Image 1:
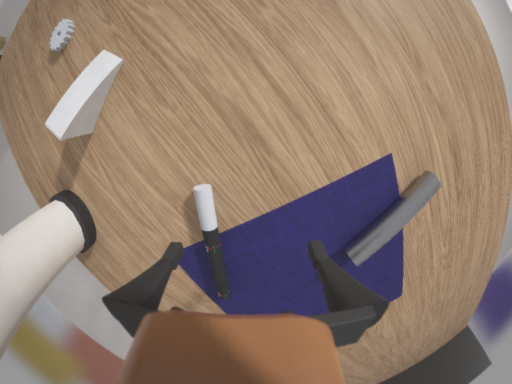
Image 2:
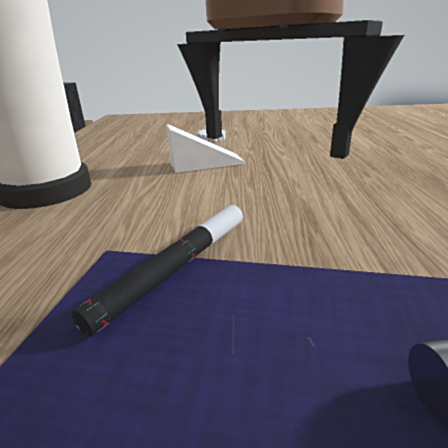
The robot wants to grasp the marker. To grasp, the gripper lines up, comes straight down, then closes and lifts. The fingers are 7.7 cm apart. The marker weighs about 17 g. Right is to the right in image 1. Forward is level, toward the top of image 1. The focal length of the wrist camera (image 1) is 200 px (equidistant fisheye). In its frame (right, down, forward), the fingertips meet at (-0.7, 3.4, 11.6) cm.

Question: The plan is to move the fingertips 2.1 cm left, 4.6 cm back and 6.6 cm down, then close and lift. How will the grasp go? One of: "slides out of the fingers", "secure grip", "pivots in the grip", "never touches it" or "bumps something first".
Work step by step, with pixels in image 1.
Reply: Open fingertips: (191, 243) and (266, 243)
Their height above the table: 0.7 cm
Way in: clear.
The fingers overlap it by 1.0 cm from their tips.
Width at the pads: 1.5 cm
Once gripped, the pads press on it head-on.
Weight: about 17 g
Center of mass: (214, 250), 0.8 cm horizontally from the middle of where it's gripped
The pads can hold that.
Answer: secure grip

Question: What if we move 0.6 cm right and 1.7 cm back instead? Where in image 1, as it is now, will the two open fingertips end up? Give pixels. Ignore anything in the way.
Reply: (196, 267) and (313, 265)

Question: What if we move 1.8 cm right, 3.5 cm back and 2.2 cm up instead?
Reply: (211, 311) and (332, 306)

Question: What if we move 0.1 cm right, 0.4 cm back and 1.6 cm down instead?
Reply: (192, 237) and (303, 236)

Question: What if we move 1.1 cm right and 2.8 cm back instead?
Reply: (205, 279) and (316, 277)
